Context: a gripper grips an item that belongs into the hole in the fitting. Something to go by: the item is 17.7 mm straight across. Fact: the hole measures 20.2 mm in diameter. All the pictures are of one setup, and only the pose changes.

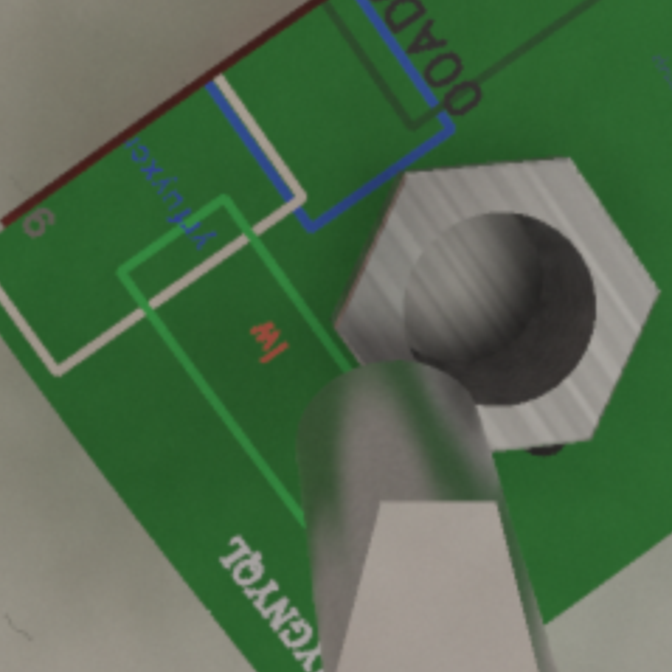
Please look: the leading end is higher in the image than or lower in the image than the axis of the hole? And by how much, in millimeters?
Lower, 10.5 mm
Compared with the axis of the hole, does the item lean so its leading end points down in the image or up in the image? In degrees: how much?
Up, 22°
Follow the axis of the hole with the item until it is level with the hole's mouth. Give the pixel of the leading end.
(376, 414)

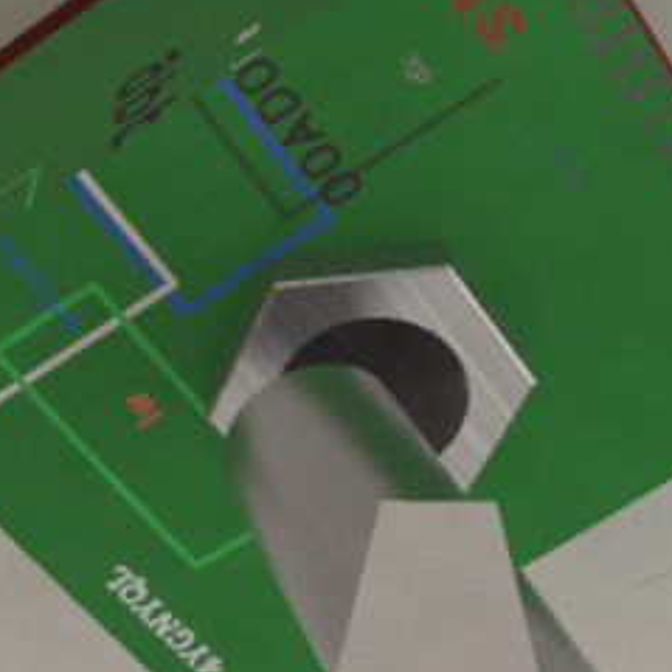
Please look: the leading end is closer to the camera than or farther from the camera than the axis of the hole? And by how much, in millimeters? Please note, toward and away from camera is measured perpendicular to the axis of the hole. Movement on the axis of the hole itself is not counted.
Closer, 5.3 mm
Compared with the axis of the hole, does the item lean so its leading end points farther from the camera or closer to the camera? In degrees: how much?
Closer, 3°
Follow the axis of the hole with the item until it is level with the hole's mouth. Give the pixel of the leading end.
(302, 370)
